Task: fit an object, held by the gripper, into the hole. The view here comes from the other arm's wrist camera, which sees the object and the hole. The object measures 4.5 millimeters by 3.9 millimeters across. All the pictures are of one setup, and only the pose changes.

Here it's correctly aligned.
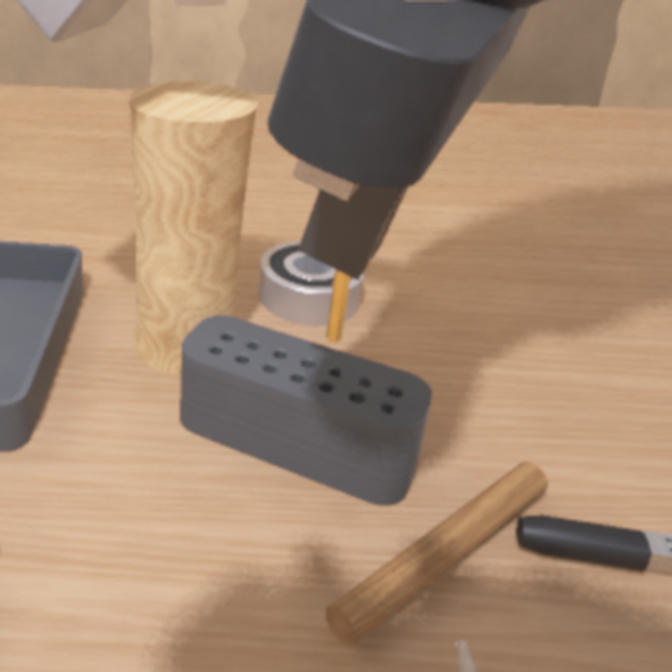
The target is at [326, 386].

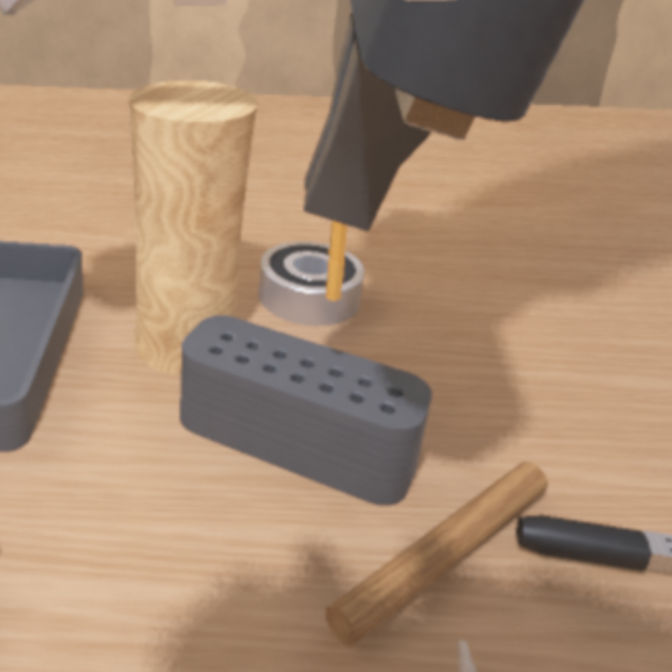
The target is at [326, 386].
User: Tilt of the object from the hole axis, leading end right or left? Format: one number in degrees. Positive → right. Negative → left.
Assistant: 2
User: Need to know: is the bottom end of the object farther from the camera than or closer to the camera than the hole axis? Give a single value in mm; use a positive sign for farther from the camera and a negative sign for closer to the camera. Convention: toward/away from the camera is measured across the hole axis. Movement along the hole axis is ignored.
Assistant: 3

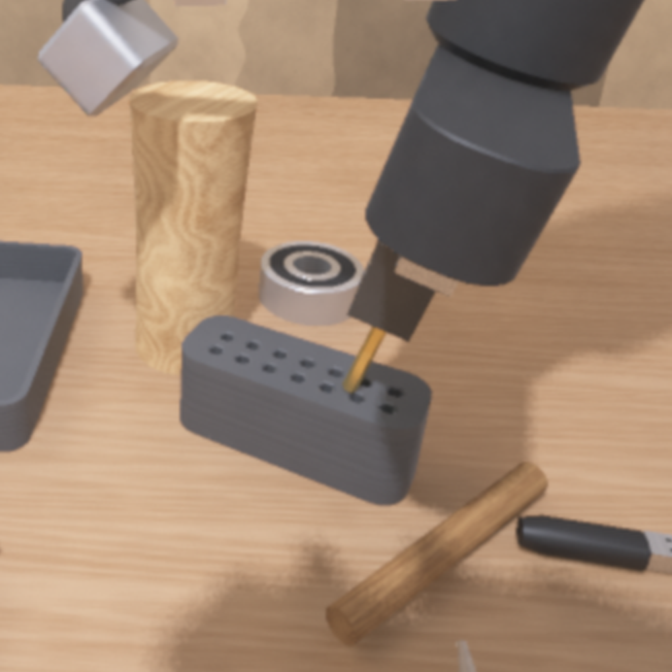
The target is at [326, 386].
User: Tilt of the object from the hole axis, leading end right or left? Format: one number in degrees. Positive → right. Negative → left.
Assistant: -15

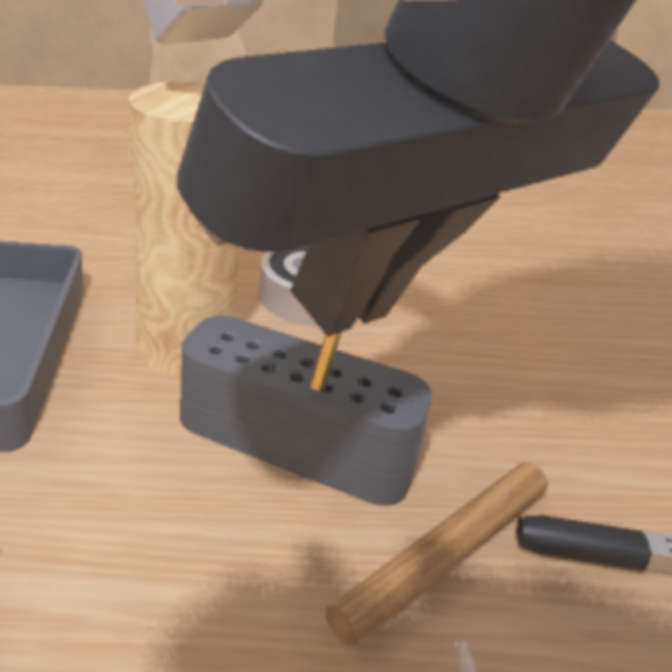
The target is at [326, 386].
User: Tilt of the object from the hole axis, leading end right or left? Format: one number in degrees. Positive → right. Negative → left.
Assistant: -7
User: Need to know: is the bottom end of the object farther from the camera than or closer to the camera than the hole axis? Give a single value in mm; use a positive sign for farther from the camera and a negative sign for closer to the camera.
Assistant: -3

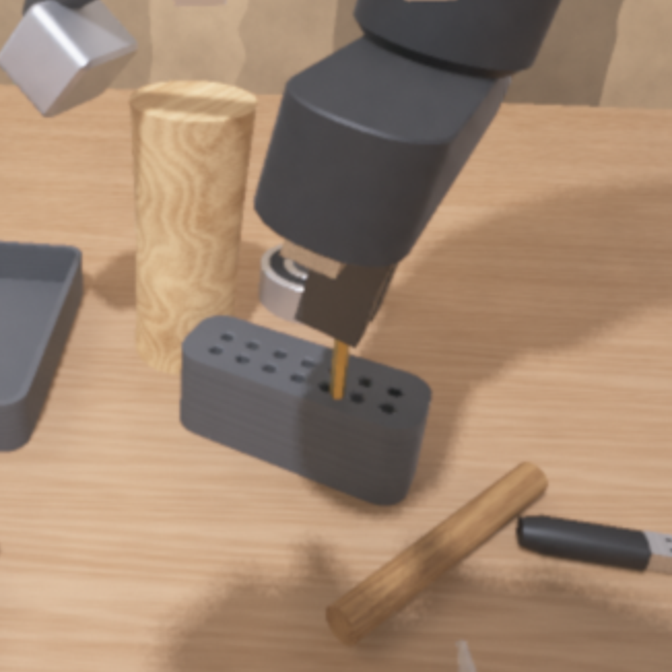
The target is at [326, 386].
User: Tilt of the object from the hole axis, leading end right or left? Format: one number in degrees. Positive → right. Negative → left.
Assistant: 2
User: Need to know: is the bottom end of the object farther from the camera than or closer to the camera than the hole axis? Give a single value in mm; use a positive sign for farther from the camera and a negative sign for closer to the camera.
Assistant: -6

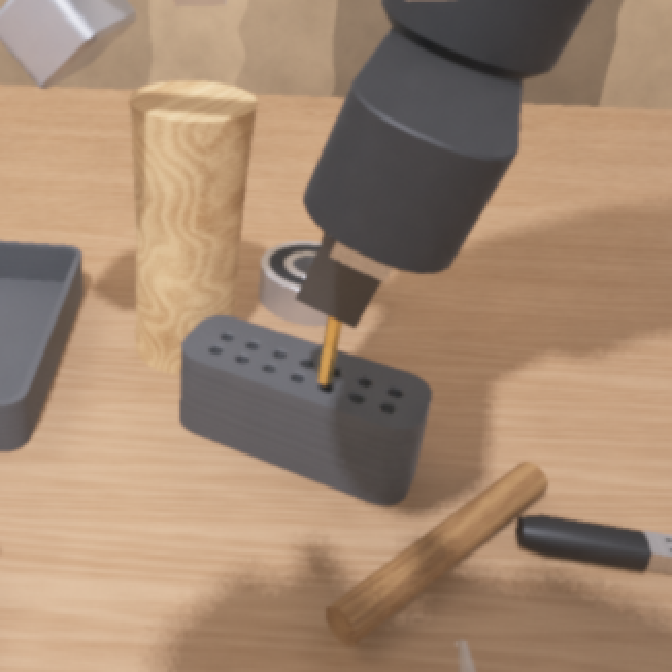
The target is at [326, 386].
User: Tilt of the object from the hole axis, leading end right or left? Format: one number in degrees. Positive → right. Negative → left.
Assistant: -2
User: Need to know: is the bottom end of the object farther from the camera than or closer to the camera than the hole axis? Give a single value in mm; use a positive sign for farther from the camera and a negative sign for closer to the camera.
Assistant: -3

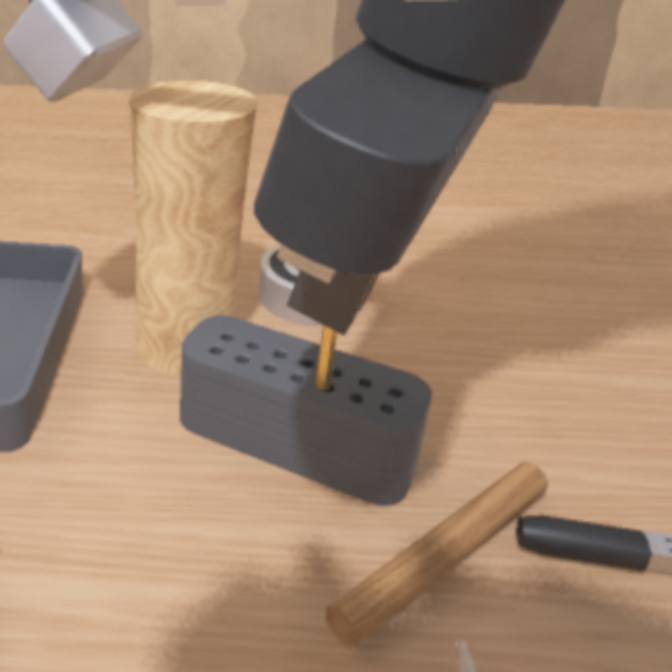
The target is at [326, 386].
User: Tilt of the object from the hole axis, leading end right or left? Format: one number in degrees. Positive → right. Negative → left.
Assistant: 0
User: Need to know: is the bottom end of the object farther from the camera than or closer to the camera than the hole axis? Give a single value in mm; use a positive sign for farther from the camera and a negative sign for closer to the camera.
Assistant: -1

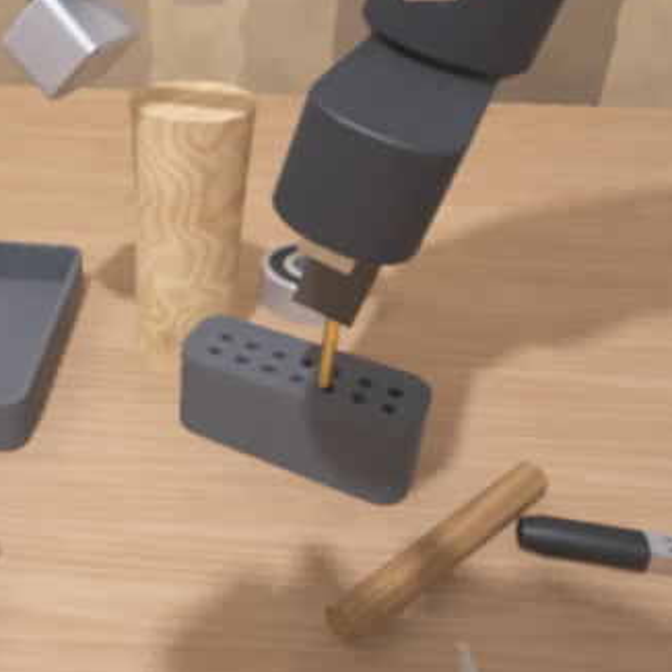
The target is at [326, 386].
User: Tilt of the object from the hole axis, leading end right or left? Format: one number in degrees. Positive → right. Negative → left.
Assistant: -1
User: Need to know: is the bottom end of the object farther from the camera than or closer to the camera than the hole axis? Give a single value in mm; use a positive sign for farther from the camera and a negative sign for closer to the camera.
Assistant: 0
